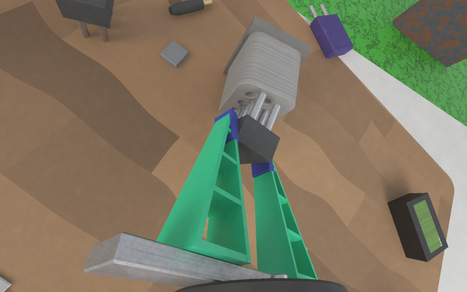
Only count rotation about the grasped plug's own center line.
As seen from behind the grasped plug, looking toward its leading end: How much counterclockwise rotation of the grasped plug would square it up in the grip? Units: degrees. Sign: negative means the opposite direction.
-17
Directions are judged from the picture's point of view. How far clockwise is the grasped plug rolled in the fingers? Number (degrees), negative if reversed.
-17
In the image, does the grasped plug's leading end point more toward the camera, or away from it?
away
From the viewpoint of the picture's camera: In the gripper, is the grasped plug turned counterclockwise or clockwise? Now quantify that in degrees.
counterclockwise, 17 degrees
